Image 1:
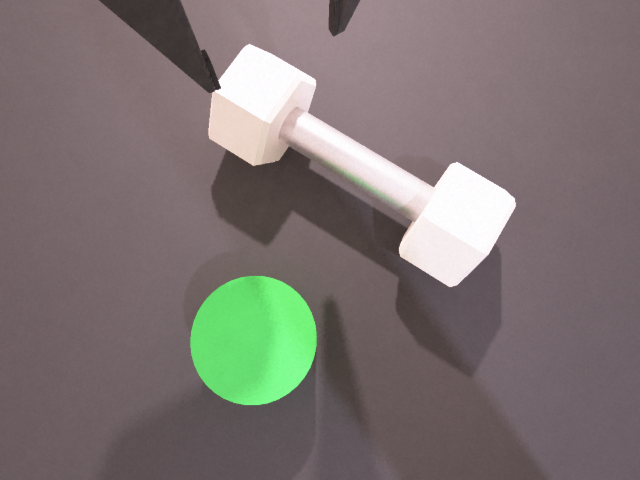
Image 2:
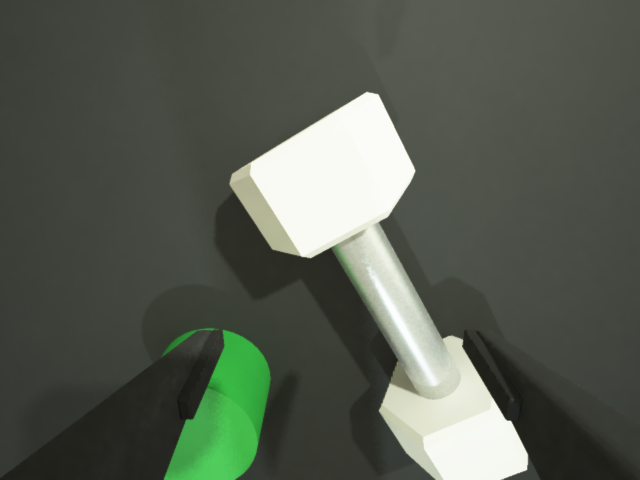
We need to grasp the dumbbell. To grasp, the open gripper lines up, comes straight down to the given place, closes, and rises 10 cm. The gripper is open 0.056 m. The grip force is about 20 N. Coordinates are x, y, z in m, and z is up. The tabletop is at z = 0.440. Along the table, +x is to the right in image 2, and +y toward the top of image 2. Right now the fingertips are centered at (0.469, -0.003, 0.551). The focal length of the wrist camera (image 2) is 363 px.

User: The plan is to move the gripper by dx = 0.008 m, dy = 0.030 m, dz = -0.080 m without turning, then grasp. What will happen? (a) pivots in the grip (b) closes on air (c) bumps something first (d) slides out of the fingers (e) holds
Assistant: c

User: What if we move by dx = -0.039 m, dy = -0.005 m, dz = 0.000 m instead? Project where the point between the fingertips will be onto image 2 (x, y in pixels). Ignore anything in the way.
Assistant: (181, 354)

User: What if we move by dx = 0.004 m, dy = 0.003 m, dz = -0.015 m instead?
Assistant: (356, 296)
